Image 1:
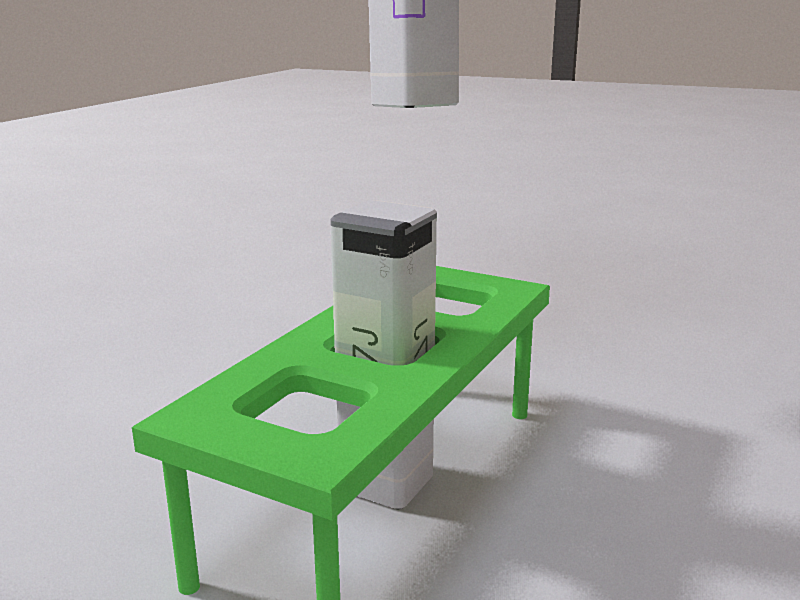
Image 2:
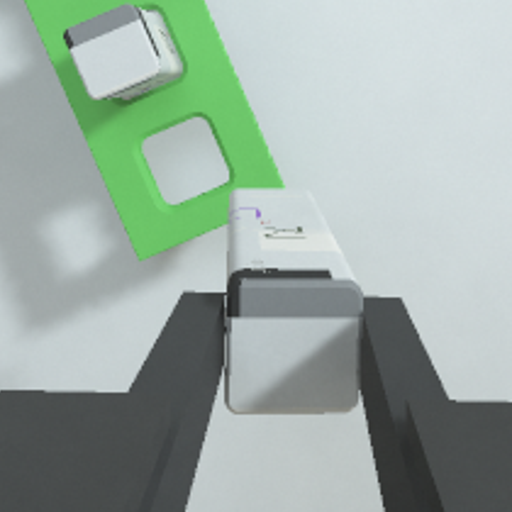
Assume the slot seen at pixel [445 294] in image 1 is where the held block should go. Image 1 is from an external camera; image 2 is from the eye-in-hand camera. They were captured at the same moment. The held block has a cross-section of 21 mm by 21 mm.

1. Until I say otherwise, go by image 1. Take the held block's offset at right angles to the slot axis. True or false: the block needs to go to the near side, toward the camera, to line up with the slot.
True
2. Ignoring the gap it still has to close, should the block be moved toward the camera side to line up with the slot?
Yes
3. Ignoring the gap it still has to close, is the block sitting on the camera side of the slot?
No
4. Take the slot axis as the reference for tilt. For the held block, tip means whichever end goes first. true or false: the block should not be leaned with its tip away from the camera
false
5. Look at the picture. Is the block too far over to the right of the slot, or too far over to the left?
left
